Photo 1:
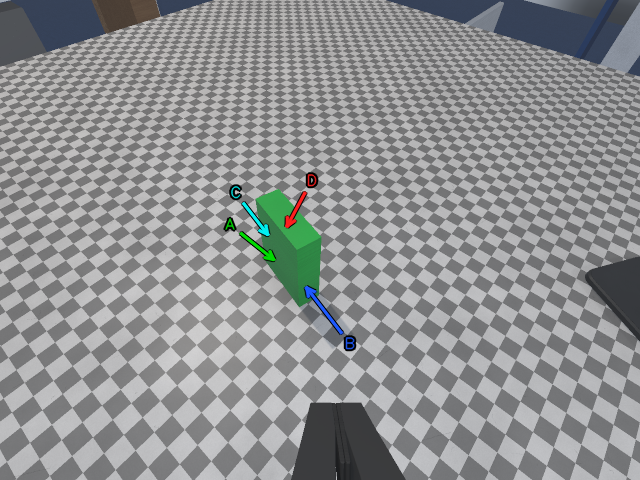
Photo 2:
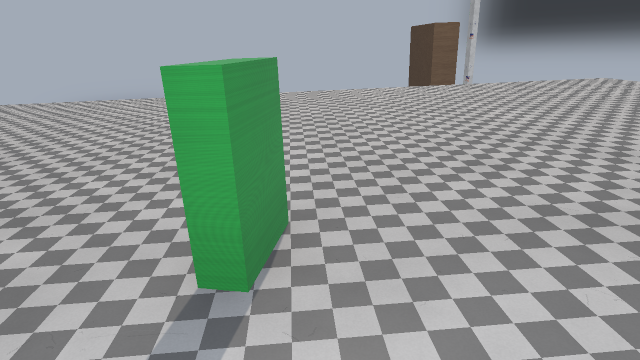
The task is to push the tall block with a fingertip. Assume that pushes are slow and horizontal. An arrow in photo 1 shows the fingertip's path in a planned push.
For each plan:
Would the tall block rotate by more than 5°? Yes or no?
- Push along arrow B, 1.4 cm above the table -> No
